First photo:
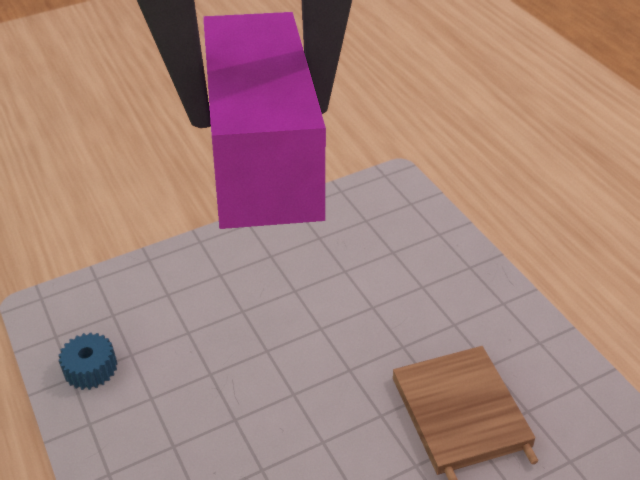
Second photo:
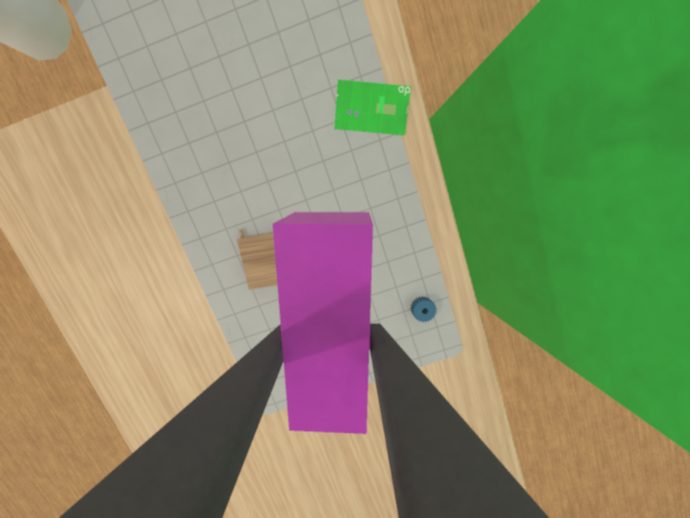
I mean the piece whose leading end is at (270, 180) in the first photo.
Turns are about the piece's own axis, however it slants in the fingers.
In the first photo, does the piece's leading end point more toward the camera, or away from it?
toward

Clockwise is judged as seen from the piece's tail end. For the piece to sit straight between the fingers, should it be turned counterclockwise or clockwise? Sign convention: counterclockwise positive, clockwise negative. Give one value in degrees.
-3
